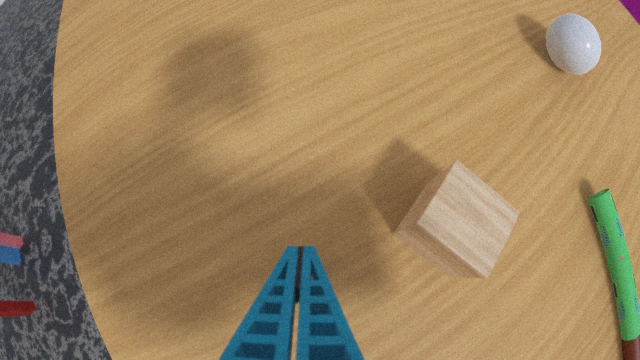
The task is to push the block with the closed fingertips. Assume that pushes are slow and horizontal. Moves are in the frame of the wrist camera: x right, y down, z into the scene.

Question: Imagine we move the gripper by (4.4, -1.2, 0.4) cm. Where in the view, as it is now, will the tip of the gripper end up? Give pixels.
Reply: (415, 218)

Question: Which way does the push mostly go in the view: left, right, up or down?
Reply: right

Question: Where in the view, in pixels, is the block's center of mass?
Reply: (453, 225)

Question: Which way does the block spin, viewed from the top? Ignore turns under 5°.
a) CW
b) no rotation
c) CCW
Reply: a
